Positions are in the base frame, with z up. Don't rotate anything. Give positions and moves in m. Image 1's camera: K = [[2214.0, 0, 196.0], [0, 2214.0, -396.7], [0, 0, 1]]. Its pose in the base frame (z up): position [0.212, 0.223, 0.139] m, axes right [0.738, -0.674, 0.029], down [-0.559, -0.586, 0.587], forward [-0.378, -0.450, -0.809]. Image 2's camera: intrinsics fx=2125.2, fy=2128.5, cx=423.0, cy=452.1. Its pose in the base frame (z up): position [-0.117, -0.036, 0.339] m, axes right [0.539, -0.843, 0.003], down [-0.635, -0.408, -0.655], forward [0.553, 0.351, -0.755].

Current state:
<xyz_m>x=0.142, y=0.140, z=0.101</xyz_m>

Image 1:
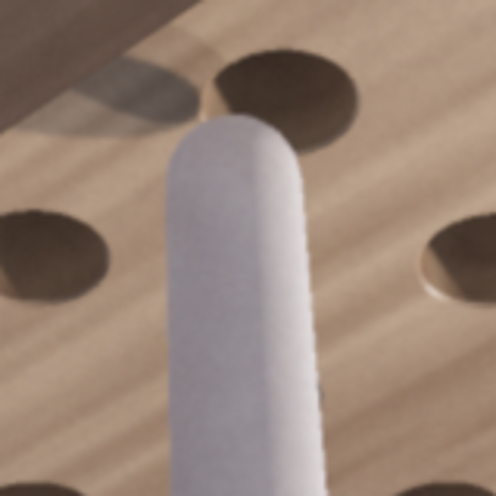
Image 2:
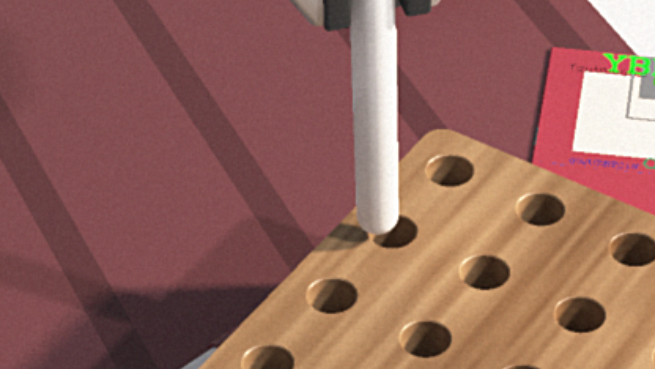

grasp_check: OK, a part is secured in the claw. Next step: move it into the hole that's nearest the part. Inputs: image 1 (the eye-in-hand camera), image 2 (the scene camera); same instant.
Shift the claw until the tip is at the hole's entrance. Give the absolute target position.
x=0.145, y=0.138, z=0.099
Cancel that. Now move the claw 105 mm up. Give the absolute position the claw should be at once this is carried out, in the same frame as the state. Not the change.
x=0.142, y=0.140, z=0.206
